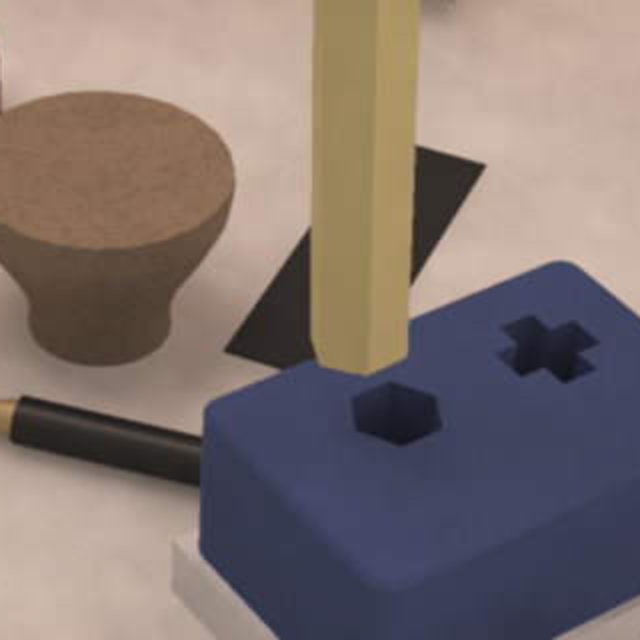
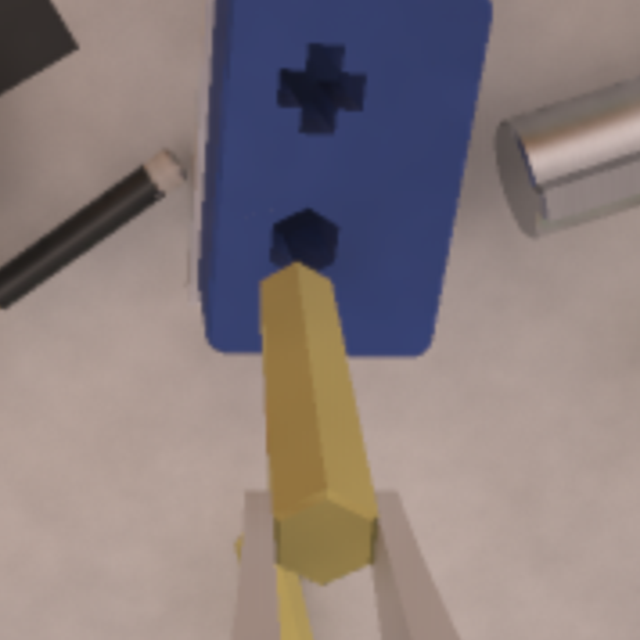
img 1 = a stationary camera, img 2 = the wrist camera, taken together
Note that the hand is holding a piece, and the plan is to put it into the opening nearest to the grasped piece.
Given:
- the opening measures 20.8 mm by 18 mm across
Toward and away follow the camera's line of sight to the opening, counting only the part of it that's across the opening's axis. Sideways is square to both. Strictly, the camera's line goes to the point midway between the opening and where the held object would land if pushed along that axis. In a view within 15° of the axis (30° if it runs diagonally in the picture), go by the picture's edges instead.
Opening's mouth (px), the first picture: (396, 413)
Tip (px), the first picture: (358, 351)
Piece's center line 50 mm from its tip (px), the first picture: (363, 130)
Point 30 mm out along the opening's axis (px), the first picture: (408, 297)
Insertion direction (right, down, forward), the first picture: [-0.07, 0.72, 0.70]
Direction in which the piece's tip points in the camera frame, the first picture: [-0.02, 0.77, 0.64]
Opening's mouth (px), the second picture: (304, 244)
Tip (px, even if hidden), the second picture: (295, 297)
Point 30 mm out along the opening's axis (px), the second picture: (322, 288)
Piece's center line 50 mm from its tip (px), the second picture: (306, 388)
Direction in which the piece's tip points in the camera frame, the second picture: [0.00, -0.48, 0.88]
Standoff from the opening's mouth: 17.2 mm
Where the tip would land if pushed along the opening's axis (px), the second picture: (286, 272)
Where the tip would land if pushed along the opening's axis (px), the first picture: (352, 416)
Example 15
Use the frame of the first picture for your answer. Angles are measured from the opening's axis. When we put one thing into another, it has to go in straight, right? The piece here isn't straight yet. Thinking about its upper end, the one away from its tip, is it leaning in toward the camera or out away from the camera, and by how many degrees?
Out away from the camera, 4 degrees.
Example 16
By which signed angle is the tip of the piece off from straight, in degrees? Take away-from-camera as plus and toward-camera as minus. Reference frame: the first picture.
-4°
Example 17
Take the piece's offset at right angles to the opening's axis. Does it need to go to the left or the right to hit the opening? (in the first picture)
right
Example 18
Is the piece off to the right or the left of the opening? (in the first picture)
It's off to the left.
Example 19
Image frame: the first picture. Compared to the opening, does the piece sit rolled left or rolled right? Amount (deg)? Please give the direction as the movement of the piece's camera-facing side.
Right, 4°
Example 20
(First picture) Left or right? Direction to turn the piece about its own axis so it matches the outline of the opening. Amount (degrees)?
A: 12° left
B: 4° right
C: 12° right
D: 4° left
D
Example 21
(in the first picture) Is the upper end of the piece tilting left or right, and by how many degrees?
Left, 3 degrees
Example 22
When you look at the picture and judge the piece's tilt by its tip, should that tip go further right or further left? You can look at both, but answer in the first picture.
The tip should go further left.
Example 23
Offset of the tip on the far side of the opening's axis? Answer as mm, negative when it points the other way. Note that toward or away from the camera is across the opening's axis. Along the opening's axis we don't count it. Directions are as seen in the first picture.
-2.3
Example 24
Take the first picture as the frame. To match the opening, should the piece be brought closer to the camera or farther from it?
Farther
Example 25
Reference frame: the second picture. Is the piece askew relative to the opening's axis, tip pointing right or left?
Right
